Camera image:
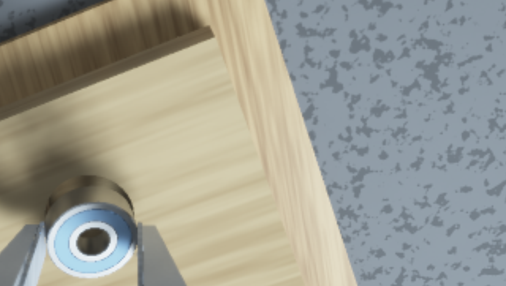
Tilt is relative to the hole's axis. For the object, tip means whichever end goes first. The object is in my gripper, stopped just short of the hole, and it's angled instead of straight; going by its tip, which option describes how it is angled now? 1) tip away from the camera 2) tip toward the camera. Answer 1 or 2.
2
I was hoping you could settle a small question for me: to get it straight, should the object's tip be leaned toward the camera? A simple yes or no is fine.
No
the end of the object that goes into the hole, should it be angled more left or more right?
right
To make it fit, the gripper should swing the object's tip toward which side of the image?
Right
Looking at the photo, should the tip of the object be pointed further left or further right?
It should be pointed further right.
